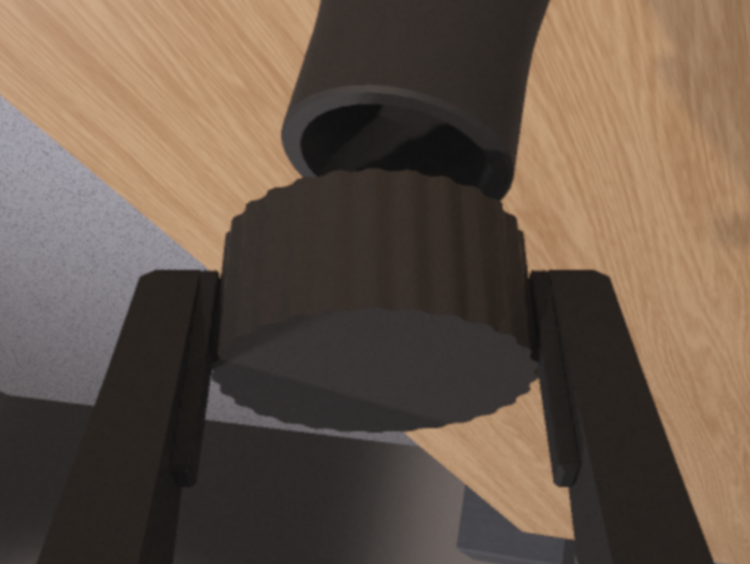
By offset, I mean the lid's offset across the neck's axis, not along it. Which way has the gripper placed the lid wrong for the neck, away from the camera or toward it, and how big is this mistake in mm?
Away from the camera, 1 mm.
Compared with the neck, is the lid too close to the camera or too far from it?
Too far
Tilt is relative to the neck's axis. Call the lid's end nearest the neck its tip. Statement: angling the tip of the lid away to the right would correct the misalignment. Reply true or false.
true
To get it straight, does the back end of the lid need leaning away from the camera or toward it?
Away from the camera
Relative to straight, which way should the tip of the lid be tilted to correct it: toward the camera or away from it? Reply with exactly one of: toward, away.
toward
